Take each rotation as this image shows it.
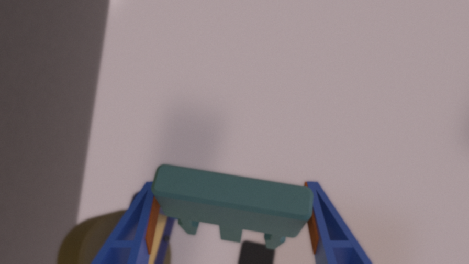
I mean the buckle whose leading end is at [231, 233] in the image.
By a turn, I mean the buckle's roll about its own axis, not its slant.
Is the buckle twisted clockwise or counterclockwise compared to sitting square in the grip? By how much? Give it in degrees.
clockwise, 10°
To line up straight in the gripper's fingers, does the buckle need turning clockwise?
no
